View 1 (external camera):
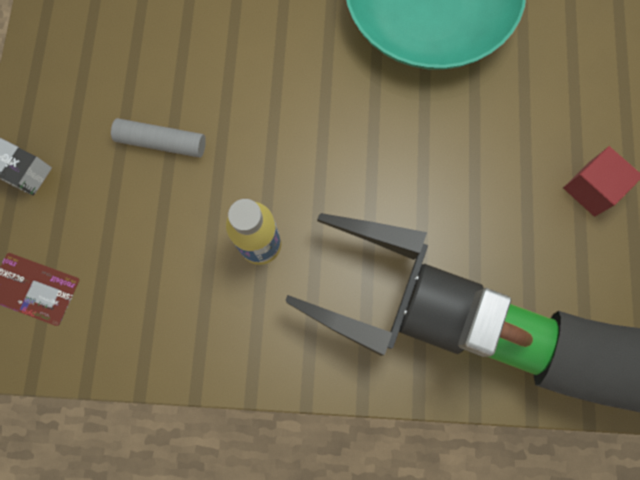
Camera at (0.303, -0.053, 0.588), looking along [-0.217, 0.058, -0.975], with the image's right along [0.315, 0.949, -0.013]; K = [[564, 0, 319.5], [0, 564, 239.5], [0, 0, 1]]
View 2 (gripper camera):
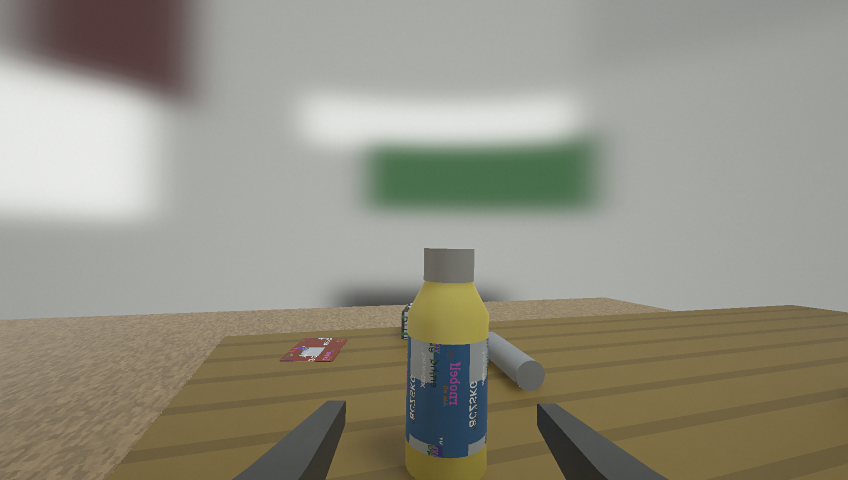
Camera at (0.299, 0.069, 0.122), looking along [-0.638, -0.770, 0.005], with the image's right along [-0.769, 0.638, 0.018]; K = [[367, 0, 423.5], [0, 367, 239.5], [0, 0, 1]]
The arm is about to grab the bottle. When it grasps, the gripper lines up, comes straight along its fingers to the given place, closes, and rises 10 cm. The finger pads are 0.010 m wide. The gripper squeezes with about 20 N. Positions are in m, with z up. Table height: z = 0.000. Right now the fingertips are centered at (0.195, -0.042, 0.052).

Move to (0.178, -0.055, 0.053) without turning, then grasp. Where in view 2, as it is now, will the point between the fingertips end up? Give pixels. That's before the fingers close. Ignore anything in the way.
(451, 388)

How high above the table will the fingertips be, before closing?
0.053 m

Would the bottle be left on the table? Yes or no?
Yes
